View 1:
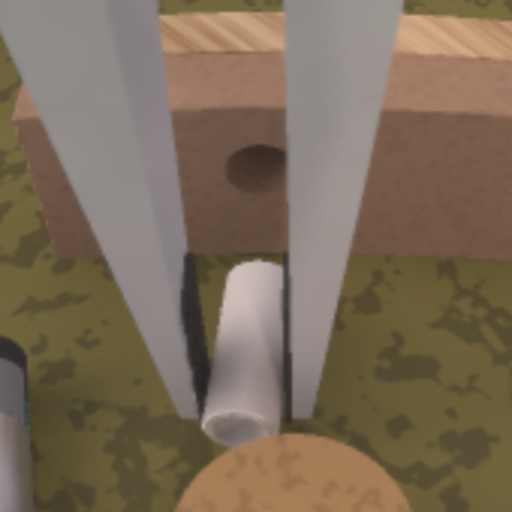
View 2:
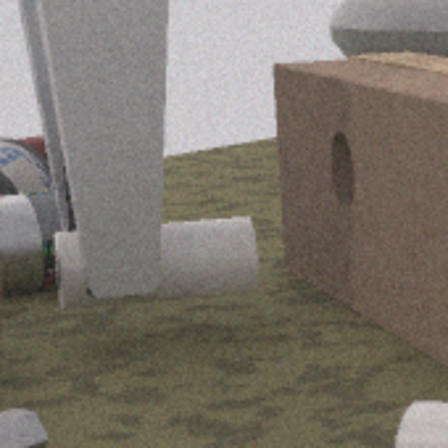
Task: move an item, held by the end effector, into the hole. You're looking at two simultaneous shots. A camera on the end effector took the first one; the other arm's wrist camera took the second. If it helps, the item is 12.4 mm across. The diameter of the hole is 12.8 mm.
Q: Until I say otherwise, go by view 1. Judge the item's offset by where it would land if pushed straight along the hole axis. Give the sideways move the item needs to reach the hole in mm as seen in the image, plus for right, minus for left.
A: -0.9 mm

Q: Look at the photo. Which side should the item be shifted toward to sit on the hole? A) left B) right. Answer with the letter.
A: A

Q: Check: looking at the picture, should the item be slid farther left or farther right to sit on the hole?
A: Farther left

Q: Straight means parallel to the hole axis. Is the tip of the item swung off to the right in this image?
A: Yes.

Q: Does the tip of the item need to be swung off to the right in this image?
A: No.

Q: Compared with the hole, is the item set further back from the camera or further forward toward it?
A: Further back

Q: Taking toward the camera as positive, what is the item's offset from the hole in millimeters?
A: -12.3 mm

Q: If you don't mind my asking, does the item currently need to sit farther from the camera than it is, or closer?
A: closer
